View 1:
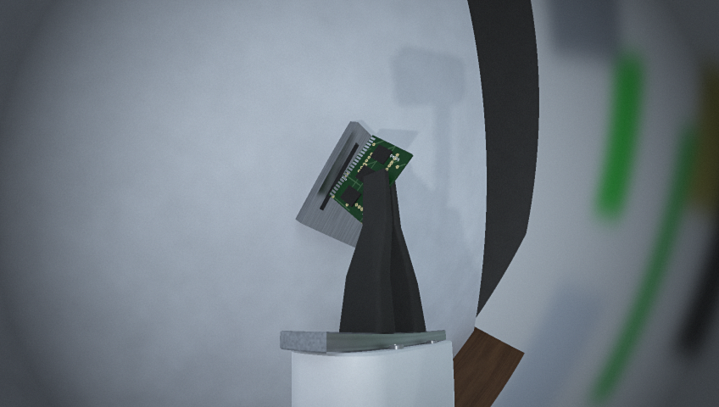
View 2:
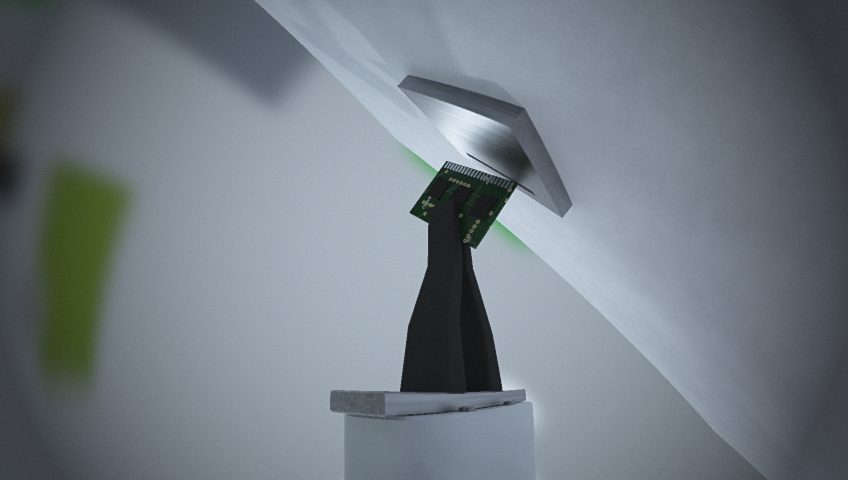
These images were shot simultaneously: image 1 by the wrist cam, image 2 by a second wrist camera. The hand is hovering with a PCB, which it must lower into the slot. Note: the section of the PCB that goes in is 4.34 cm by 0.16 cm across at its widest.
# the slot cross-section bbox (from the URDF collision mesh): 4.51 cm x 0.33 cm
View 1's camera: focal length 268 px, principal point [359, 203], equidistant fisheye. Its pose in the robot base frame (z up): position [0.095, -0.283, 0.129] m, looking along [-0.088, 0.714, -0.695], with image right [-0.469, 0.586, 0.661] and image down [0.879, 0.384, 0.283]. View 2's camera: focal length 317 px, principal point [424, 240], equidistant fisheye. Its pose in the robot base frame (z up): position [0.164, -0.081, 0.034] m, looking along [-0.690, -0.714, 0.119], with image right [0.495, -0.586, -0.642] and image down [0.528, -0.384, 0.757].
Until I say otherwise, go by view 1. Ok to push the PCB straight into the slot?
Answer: Not yet. Tilt the PCB's tail end 12° up in the image, pivoting on its leading end. Move the PCB 8.2 mm down in the image and 2.3 mm towards the camera. Then push it straight in.
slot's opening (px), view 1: [339, 176]
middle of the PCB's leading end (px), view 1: [351, 165]
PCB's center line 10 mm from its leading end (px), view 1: [361, 171]
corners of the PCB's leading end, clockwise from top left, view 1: [372, 135], [373, 136], [330, 195], [328, 194]
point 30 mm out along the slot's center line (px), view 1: [375, 188]
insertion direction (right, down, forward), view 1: [-0.66, -0.28, 0.69]
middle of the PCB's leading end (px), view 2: [479, 171]
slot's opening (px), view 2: [497, 171]
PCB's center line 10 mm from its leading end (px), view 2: [467, 188]
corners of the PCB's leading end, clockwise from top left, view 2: [446, 160], [516, 182], [517, 184], [448, 162]
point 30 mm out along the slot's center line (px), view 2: [453, 223]
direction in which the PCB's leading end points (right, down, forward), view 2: [0.57, -0.82, 0.06]
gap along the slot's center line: 4.3 mm
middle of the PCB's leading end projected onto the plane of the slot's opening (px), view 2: [485, 164]
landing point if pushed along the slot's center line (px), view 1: [346, 163]
